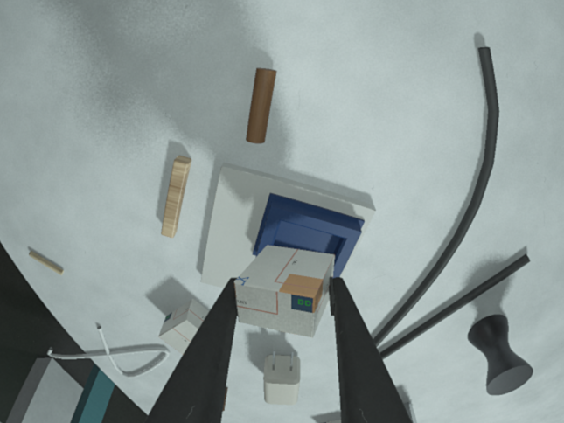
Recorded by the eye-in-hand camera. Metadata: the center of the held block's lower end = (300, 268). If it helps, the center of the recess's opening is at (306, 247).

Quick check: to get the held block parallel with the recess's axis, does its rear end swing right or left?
right
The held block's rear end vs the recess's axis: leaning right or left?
left
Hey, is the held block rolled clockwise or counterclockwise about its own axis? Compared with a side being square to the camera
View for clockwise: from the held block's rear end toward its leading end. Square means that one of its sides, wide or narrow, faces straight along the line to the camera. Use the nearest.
counterclockwise
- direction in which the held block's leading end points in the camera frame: [0.27, -0.49, 0.83]
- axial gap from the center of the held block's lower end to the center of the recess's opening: 17.9 mm
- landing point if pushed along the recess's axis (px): (300, 245)
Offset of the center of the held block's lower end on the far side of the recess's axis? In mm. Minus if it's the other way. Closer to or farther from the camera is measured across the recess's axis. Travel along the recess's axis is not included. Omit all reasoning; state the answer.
-0.9
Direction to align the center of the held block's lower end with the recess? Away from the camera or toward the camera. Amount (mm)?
0.9 mm away
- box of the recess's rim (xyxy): [270, 222, 344, 270]
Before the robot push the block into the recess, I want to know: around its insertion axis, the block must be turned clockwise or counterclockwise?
Clockwise
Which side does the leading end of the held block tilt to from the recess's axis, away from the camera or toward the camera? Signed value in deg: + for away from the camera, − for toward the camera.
+10
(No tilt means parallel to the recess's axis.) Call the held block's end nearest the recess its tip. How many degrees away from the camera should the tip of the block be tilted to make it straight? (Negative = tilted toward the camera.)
-10°
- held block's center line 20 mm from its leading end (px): (285, 290)
